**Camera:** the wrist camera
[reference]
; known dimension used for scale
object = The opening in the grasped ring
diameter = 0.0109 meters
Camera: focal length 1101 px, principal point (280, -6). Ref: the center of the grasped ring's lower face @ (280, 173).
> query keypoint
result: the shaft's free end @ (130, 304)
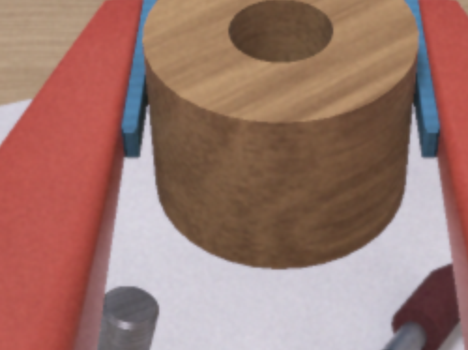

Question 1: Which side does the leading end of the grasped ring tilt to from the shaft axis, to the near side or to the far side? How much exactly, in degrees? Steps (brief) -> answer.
If it were straight, the grasped ring would be seen about 54° from end-on
It's seen about 45° from end-on
Its top leans 54 - 45 = 9° to the near side, so its leading end points to the far side
Final answer: far side, 9 degrees
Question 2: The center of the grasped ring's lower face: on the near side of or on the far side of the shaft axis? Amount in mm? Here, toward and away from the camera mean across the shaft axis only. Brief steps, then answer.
Leading end at (280, 173), shaft at (130, 304)
Gap along the axis ≈ 20.0 mm
Pushed straight on, it lands at (242, 300)
Its miss has a component of 32.9 px to the far side
Scale that way ≈ 5.94 px/mm
Offset = 32.9 / 5.94 = 5.5 mm
Final answer: far side, 5.5 mm
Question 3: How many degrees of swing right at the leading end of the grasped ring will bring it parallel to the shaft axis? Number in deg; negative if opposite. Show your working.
Leading end at (280, 173)
20 mm back along its center line: (280, 36)
If it were straight, that would be at (324, 27)
The difference has a component of 41.0 px left
At about 9.45 px/mm, that's 41.0 / 9.45 = 4.3 mm
Its top leans asin(4.3 / 20) = 12° that way, so its leading end points right
Final answer: -12
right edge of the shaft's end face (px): (155, 310)
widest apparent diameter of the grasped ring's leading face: 248 px
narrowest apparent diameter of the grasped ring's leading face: 178 px
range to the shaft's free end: 13.7 cm
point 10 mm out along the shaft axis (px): (145, 241)
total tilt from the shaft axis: 15 degrees
